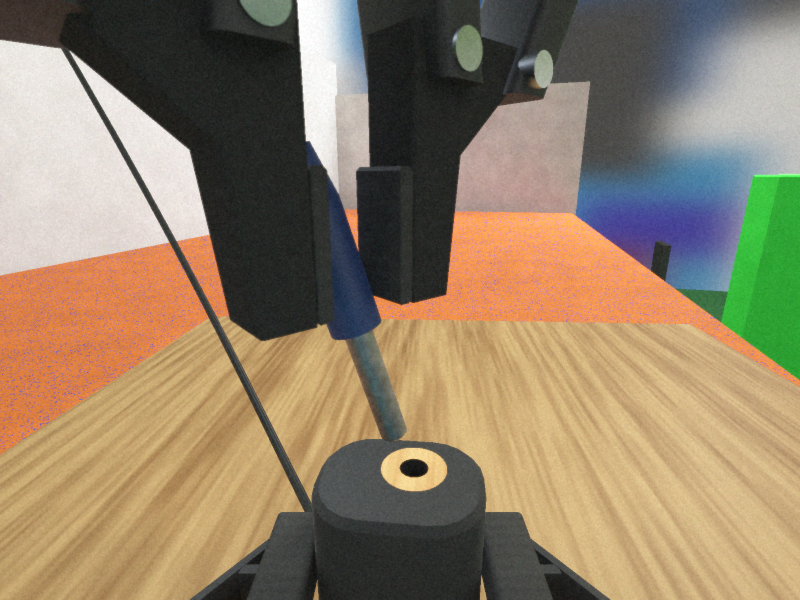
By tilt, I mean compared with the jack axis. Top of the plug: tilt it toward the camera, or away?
Away
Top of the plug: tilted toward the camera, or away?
Toward
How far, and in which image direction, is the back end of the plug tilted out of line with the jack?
16.8° to the left
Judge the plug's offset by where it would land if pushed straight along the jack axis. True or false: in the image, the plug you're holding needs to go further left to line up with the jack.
False
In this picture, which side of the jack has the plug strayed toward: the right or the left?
It has strayed toward the left.
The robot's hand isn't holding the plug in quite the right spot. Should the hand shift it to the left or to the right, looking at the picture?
It should shift it to the right.
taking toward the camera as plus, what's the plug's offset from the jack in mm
+2.5 mm
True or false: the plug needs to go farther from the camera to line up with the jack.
True
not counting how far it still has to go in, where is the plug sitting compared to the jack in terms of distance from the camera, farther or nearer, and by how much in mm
nearer, 2.5 mm
